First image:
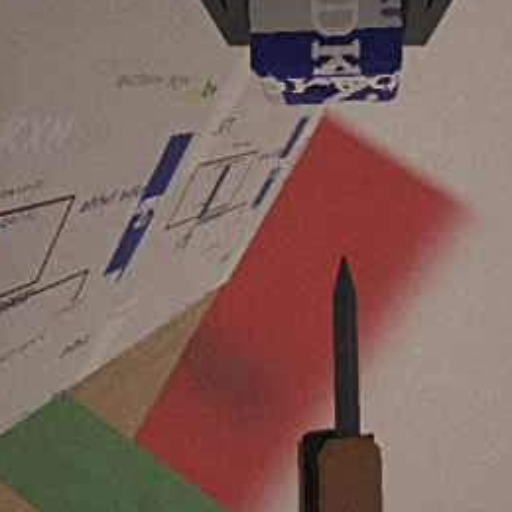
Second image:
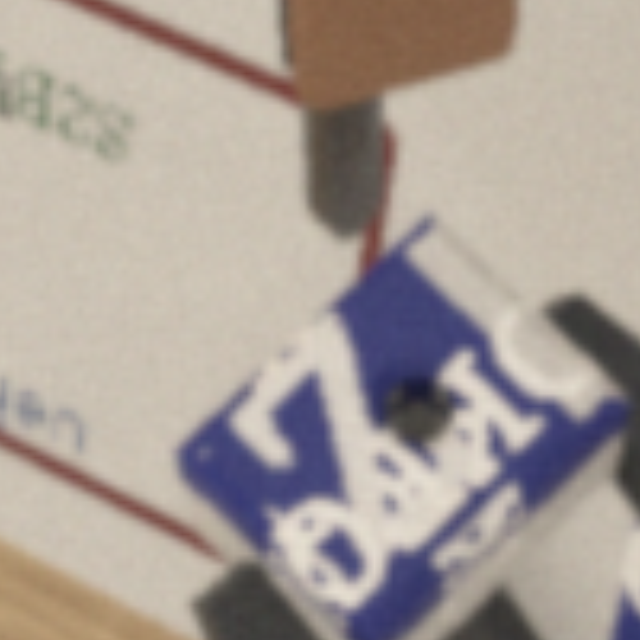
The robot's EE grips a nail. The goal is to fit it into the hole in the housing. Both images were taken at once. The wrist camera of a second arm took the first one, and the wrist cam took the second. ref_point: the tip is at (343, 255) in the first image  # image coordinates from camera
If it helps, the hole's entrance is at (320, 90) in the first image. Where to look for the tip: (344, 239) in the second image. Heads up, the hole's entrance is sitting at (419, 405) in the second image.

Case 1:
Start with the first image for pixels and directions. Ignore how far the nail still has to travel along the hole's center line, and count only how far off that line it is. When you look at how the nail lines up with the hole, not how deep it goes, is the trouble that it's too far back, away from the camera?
Yes

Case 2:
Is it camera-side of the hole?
No.
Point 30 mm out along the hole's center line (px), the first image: (324, 271)
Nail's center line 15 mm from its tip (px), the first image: (345, 345)
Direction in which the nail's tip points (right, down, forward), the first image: [-0.02, -1.00, 0.04]
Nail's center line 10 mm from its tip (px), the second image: (343, 166)
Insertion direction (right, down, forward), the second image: [0.00, 0.20, 0.98]
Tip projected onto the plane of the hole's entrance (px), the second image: (348, 402)
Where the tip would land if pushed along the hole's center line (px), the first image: (339, 95)

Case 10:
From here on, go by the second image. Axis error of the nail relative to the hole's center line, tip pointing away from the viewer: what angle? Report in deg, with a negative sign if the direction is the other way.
0.0
